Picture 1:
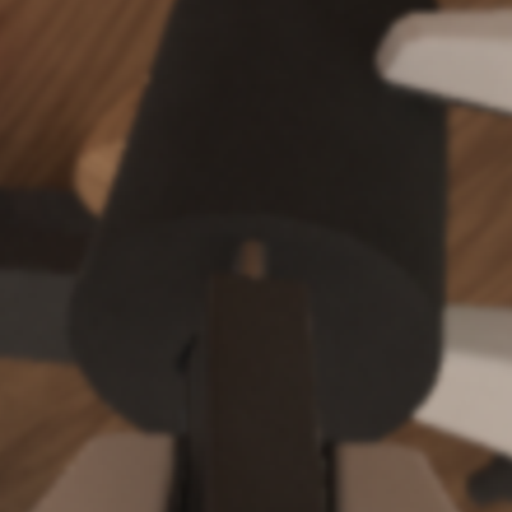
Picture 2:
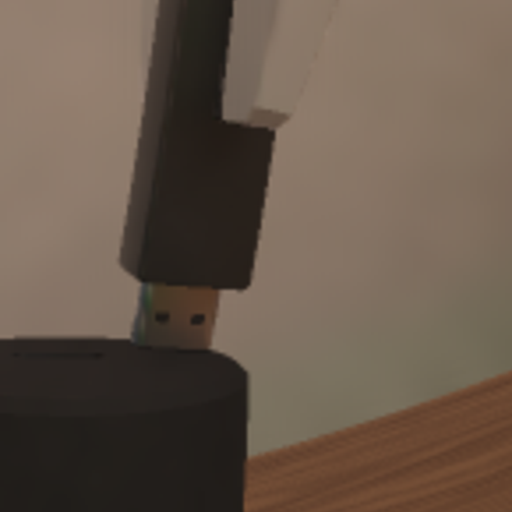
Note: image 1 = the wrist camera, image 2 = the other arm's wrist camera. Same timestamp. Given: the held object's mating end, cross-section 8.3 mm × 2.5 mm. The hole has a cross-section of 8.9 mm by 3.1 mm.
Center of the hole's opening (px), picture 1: (204, 348)
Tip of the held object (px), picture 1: (245, 276)
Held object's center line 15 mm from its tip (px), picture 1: (247, 389)
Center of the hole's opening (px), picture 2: (57, 355)
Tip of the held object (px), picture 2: (170, 347)
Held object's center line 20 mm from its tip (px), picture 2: (204, 148)
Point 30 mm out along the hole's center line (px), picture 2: (61, 51)
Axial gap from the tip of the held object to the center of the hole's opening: 0.6 mm
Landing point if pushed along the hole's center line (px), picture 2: (169, 353)
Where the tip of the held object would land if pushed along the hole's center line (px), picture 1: (246, 271)

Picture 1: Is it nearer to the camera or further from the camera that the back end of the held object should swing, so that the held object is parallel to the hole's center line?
Further

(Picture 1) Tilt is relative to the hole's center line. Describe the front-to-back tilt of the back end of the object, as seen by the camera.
Leaning toward the camera

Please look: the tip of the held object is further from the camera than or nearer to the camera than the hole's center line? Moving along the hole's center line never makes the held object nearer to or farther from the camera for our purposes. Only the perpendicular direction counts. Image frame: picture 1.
Nearer

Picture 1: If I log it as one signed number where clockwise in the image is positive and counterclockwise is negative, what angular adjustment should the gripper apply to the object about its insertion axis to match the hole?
13°

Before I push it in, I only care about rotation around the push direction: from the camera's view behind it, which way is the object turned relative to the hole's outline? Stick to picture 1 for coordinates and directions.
Counterclockwise

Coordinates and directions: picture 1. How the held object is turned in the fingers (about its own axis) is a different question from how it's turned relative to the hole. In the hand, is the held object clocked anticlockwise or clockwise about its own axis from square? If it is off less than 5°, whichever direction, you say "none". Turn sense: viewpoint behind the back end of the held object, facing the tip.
Clockwise

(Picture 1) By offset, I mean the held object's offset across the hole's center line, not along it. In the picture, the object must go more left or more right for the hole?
More left

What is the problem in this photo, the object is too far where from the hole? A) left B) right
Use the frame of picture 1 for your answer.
B
